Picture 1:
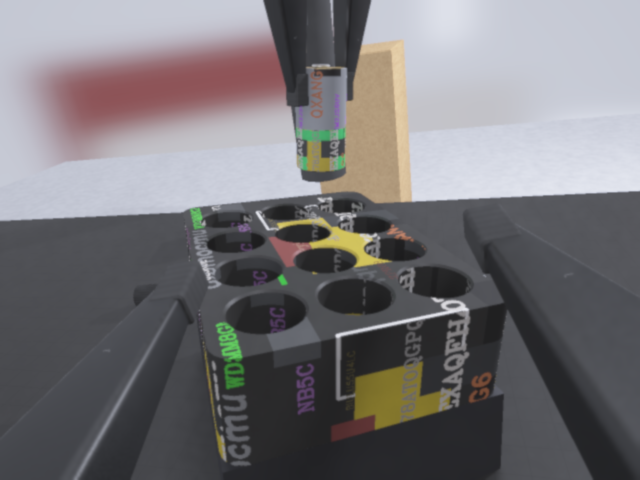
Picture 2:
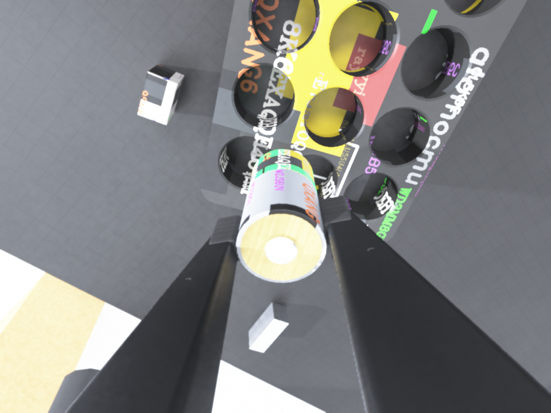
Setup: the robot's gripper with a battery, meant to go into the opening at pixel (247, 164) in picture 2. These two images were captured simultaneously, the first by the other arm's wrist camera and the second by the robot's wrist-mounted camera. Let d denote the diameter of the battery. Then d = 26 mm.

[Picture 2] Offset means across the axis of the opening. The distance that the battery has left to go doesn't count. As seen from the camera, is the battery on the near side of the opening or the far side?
near
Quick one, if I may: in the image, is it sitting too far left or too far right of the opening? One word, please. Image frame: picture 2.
right
